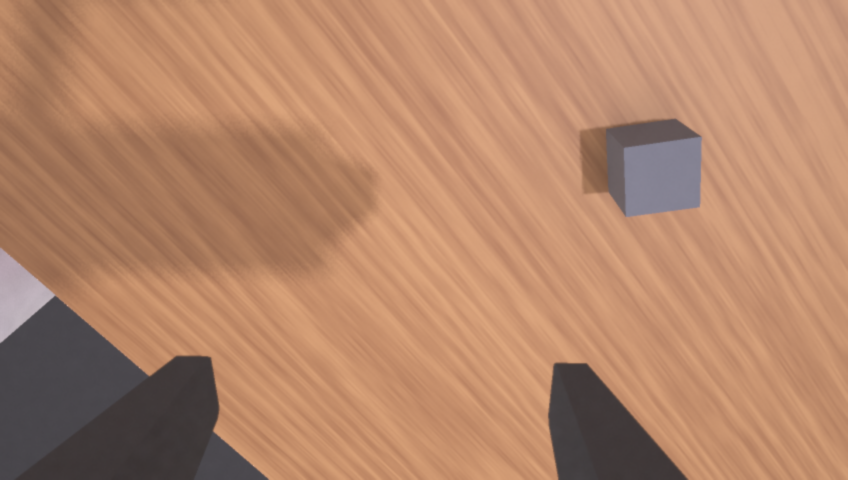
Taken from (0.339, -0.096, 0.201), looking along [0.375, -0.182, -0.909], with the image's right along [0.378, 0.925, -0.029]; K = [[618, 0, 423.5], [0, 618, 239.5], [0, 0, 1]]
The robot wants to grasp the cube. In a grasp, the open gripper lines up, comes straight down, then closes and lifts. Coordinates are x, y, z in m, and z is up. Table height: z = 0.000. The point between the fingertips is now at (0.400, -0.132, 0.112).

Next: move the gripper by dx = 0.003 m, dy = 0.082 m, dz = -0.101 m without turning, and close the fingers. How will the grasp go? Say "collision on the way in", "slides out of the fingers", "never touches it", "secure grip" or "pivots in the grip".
slides out of the fingers
